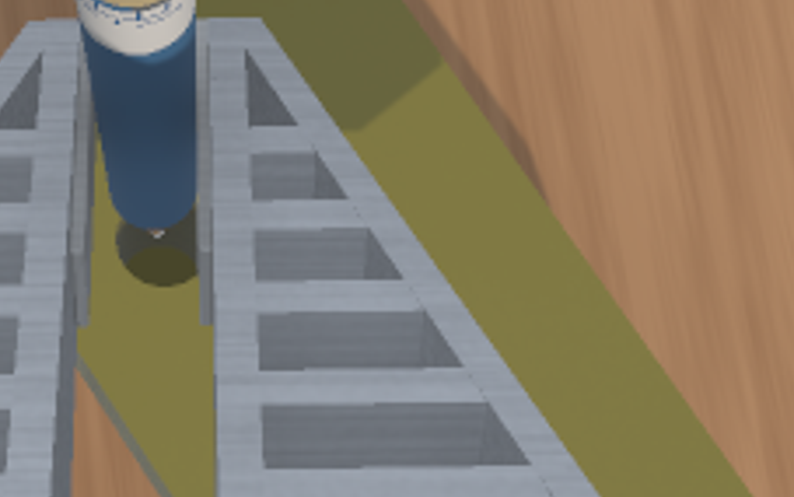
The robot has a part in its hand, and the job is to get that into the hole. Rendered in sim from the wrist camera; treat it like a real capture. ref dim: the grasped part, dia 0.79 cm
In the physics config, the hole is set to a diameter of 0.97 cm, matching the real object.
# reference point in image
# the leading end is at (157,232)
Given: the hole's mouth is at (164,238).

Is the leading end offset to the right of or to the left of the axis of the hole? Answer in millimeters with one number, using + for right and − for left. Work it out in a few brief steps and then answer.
Leading end at (157,232), hole at (164,238)
Gap along the axis ≈ 3.9 mm
Pushed straight in, it lands at (157,238)
Its miss has a component of 7.4 px left
Scale that way ≈ 10.06 px/mm
Offset = 7.4 / 10.06 = 0.7 mm
Answer: -0.7

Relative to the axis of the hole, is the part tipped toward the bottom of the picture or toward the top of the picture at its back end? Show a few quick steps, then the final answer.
Leading end at (157,232)
50 mm back along its center line: (144,84)
If it were straight, that would be at (163,128)
The difference has a component of 44.1 px toward the top of the picture
At about 13.11 px/mm, that's 44.1 / 13.11 = 3.4 mm
Its back end leans asin(3.4 / 50) = 4° that way, so its leading end points toward the bottom of the picture
Answer: up
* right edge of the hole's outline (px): (213,238)
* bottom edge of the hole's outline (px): (164,287)
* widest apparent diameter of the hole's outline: 97 px
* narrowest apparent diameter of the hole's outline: 96 px
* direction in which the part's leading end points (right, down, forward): [-0.02, 0.30, 0.95]
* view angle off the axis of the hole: 9°
